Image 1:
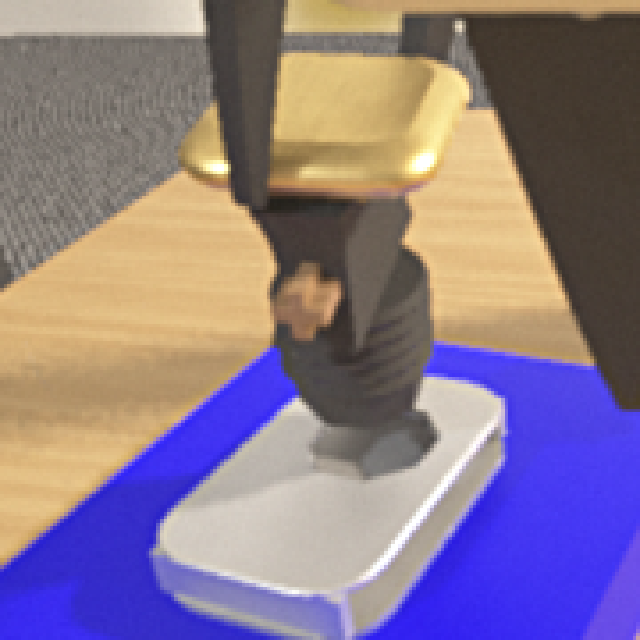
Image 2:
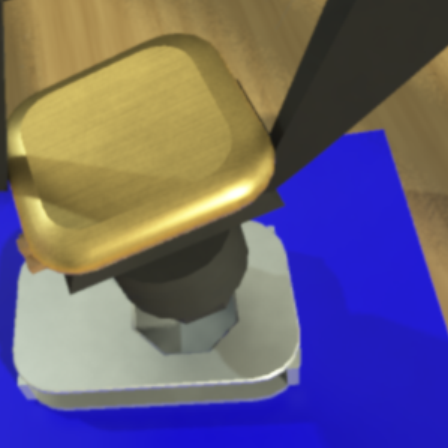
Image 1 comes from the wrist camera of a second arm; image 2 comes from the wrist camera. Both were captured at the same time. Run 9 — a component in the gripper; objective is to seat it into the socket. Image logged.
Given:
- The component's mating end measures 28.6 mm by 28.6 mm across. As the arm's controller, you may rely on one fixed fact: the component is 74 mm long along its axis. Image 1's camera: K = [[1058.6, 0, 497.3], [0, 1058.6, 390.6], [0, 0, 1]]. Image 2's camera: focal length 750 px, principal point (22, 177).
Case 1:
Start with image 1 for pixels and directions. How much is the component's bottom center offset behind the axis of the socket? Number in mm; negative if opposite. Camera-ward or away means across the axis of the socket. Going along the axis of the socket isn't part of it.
+5
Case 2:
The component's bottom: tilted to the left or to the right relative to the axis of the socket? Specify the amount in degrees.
2° left
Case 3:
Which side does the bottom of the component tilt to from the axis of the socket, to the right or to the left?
Left
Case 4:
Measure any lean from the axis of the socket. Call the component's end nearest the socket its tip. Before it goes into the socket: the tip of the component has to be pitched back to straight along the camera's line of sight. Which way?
Toward the lens
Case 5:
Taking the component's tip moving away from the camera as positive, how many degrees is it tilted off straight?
8°
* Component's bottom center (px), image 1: (362, 391)
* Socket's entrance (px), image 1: (372, 440)
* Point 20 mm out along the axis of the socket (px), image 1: (361, 368)
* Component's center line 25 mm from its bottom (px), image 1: (352, 304)
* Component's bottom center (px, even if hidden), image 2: (188, 275)
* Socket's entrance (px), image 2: (182, 305)
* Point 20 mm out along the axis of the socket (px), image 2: (173, 270)
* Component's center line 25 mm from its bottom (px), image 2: (169, 236)
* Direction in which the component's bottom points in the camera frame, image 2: [0.37, 0.51, 0.77]
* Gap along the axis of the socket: 11 mm
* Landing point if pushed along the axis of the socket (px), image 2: (193, 295)
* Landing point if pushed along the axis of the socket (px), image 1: (368, 430)
